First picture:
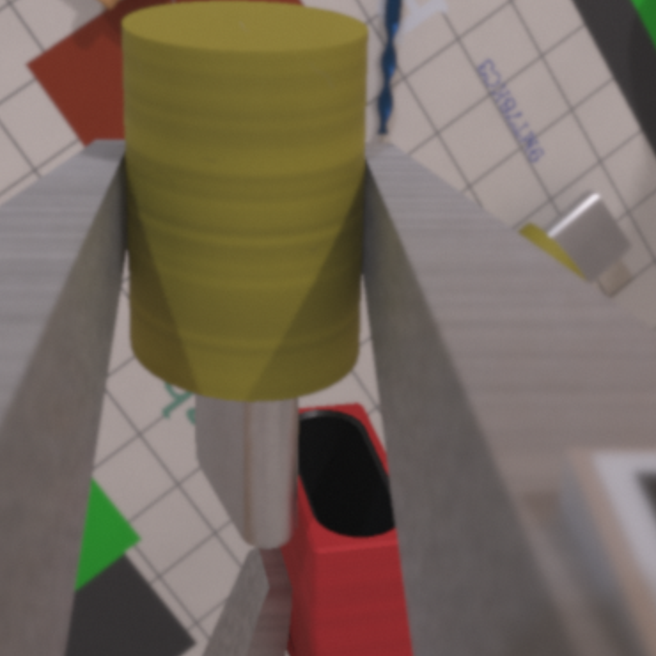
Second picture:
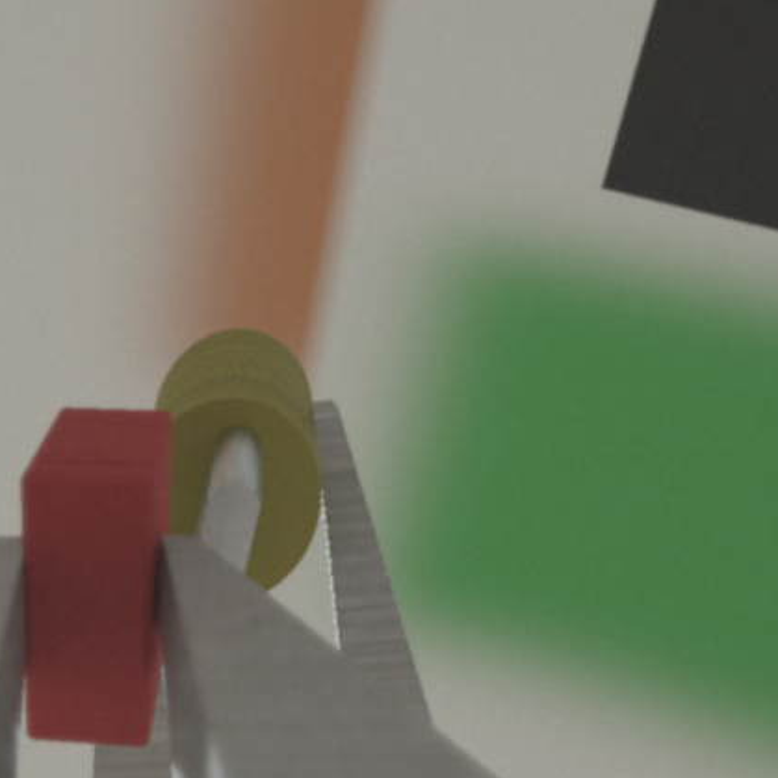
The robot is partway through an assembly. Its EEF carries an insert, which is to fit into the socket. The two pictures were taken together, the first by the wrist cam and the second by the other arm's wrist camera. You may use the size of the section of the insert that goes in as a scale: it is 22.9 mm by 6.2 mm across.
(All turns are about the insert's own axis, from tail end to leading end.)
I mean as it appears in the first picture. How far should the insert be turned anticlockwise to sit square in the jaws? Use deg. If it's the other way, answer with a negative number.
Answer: -19

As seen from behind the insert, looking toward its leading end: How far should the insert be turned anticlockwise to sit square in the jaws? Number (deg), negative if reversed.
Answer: -19

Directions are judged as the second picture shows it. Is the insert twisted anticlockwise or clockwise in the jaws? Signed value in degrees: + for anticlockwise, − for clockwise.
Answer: -19
